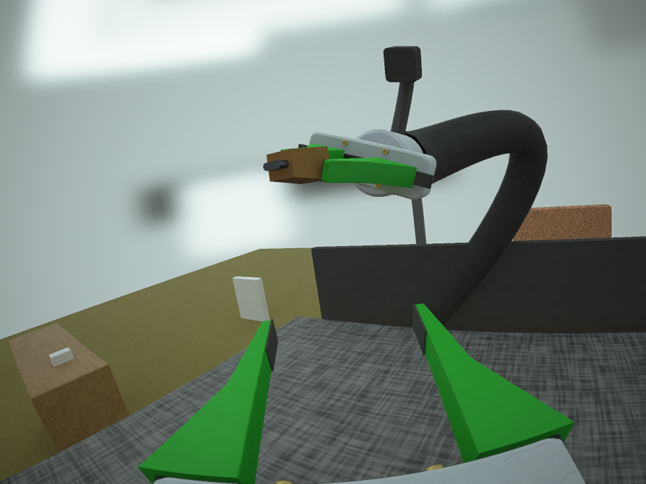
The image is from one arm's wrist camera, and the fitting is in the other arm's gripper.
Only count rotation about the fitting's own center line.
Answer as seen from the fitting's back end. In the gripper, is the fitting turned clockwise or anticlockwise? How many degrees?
21° clockwise

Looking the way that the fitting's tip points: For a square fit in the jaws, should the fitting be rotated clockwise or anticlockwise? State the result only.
anticlockwise

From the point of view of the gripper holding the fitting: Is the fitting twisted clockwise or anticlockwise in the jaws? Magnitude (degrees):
21° clockwise
